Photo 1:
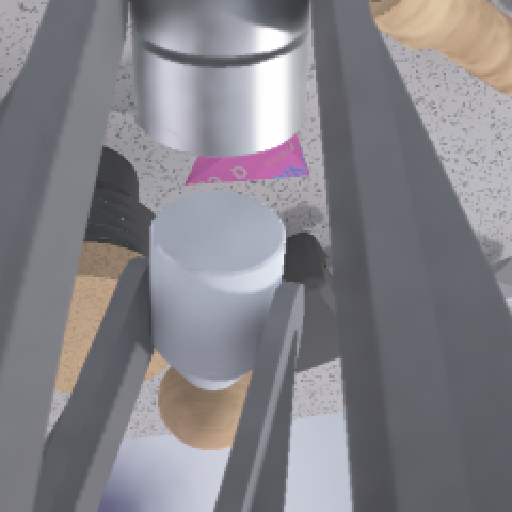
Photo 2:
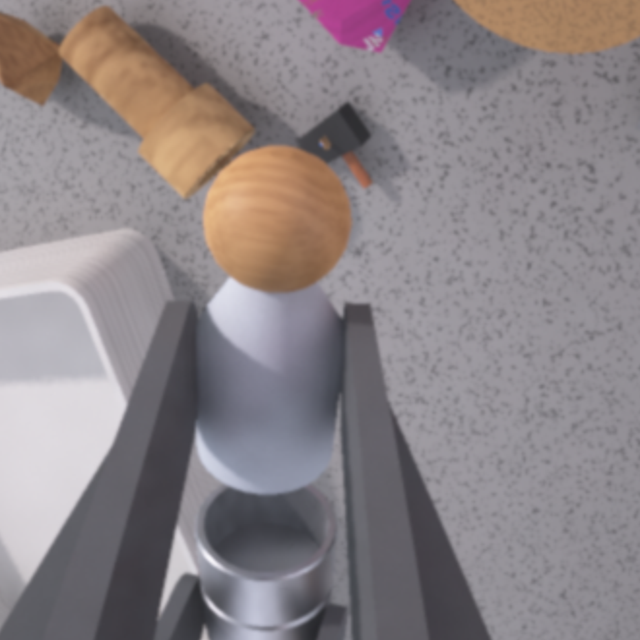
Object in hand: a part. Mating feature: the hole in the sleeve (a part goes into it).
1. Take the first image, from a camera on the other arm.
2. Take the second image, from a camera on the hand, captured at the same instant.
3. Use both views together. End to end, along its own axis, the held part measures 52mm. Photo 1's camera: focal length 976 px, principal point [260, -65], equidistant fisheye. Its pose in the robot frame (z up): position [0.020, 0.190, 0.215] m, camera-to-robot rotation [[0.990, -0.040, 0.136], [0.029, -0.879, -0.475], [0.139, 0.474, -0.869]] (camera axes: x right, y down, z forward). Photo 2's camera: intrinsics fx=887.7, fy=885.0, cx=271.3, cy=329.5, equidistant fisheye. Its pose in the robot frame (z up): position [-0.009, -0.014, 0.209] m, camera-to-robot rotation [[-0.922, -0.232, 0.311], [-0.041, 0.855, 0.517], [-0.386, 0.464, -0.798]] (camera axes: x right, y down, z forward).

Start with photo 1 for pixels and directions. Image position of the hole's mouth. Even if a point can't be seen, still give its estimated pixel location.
[221, 110]
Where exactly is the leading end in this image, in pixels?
[218, 229]
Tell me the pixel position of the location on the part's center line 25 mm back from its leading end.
[213, 336]
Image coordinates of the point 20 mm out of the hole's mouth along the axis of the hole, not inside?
[222, 214]
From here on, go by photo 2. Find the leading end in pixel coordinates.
[265, 445]
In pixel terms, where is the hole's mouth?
[266, 522]
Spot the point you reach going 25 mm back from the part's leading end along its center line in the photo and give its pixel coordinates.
[271, 323]
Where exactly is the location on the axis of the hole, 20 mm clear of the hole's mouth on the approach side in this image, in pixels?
[264, 445]
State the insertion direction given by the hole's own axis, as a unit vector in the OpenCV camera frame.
[0.01, 0.79, 0.61]
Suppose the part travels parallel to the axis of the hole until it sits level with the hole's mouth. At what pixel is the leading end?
[266, 530]
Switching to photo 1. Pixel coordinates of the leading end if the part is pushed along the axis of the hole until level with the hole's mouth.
[217, 116]
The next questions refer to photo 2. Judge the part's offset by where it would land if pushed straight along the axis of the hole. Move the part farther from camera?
Yes
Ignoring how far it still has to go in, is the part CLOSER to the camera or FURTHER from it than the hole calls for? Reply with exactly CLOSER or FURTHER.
CLOSER
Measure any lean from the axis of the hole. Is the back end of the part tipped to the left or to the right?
right
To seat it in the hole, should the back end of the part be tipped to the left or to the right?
left
